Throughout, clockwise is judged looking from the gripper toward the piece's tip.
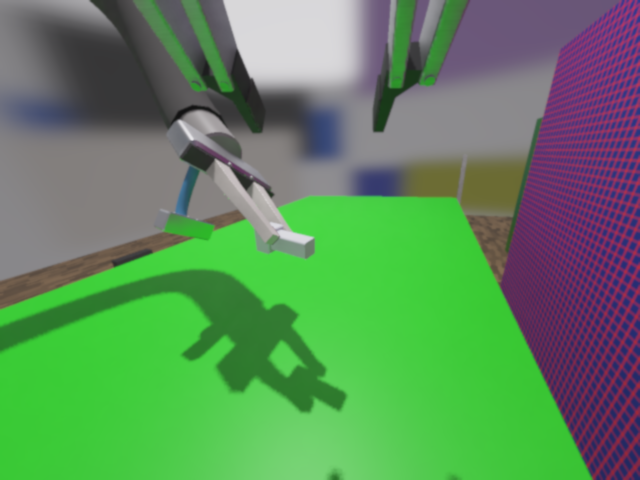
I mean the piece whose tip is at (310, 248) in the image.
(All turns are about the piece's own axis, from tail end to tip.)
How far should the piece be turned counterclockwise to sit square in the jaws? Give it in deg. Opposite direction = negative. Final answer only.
31
